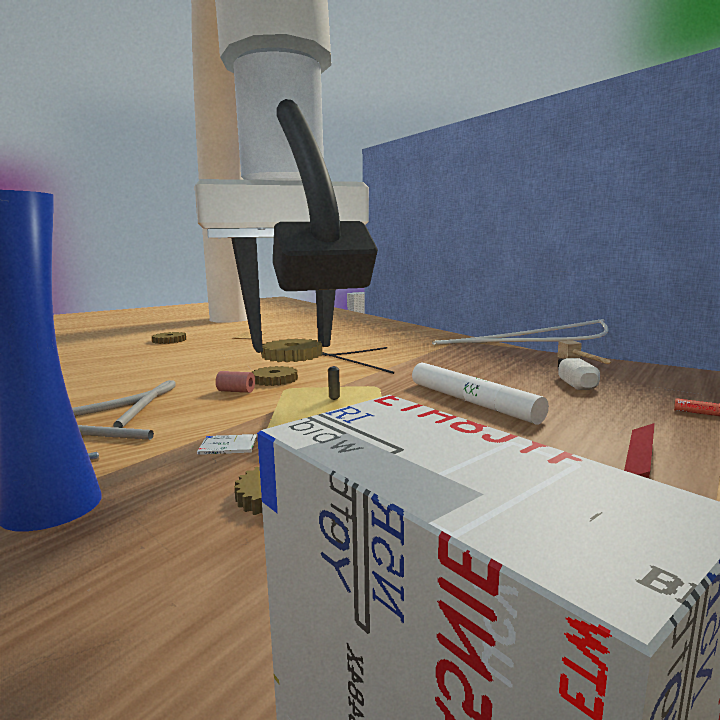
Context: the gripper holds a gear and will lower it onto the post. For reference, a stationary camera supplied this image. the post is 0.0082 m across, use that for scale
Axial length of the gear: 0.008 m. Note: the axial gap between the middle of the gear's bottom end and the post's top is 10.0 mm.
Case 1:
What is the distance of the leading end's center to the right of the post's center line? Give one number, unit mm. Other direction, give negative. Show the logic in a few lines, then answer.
Leading end at (292, 355), post at (333, 367)
Gap along the axis ≈ 10.0 mm
Pushed straight on, it lands at (292, 369)
Its miss has a component of 40.7 px left
Scale that way ≈ 1.44 px/mm
Offset = 40.7 / 1.44 = 28.3 mm
=> -28.3
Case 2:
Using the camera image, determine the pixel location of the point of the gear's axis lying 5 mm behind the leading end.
(291, 348)
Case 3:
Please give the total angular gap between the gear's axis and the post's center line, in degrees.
0 degrees
